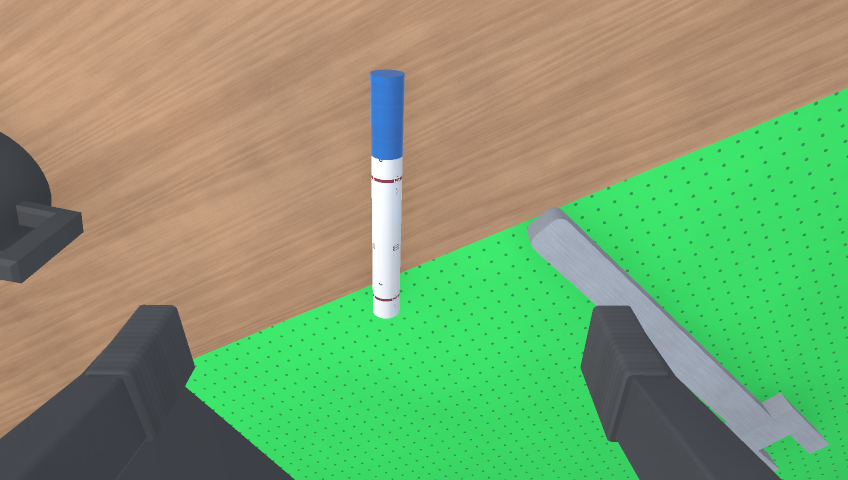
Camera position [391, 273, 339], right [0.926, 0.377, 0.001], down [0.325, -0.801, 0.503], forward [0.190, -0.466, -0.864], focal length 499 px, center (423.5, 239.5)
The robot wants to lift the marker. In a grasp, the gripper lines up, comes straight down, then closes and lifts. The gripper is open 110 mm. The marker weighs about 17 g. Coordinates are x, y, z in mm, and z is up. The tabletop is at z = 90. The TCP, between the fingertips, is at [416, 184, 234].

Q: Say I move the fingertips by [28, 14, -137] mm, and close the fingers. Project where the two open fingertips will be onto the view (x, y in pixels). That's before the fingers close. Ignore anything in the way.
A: [357, 154] and [572, 154]

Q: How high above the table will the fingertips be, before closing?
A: 7 mm

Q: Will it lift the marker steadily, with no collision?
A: Yes
